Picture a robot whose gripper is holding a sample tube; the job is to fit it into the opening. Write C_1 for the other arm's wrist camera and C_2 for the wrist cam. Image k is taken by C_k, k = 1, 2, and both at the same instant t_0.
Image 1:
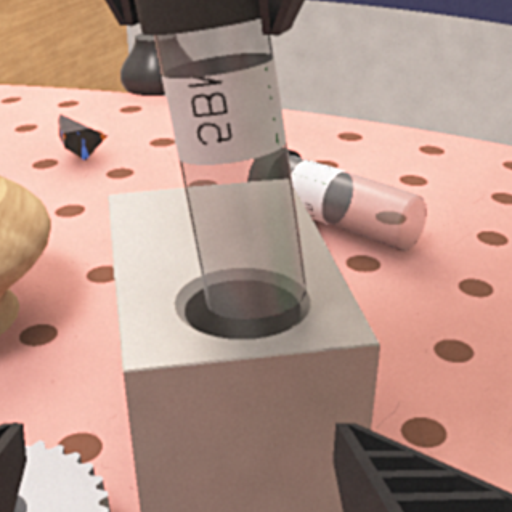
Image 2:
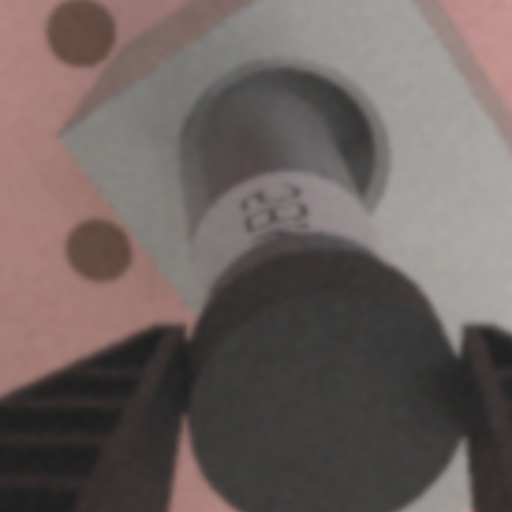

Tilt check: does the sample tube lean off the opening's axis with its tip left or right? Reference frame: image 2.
left
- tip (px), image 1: x=257, y=299
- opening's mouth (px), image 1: x=242, y=301
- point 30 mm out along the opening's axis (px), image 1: x=240, y=172
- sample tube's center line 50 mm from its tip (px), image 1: x=218, y=66
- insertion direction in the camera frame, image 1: [0.04, 0.78, 0.62]
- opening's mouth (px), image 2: x=284, y=160
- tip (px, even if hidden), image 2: x=256, y=159
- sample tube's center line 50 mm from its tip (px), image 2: x=304, y=327
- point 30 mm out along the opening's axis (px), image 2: x=271, y=241
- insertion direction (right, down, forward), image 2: [0.00, -0.41, 0.91]
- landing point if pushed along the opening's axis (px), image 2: x=257, y=155
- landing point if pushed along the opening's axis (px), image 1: x=257, y=306

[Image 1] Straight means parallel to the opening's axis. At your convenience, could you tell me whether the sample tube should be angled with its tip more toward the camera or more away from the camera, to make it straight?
Away
